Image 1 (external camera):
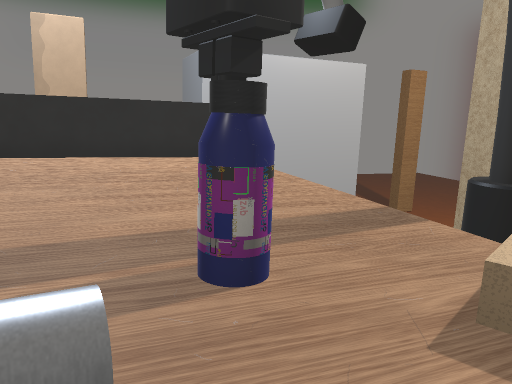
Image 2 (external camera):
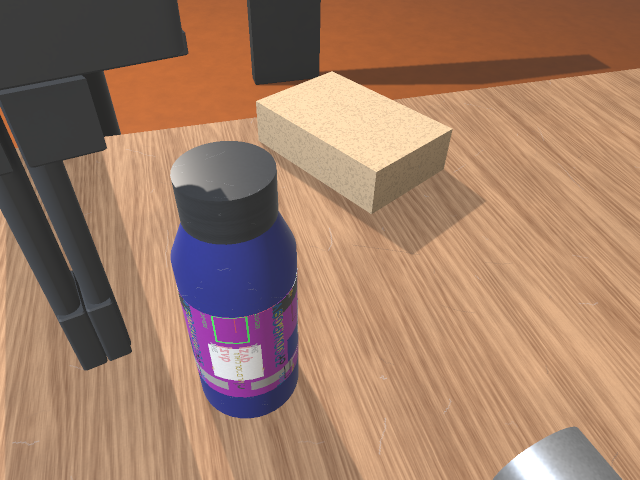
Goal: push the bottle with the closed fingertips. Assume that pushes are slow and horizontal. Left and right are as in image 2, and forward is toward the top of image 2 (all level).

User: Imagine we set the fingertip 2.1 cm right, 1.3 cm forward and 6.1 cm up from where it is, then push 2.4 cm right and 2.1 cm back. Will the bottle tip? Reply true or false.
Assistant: true
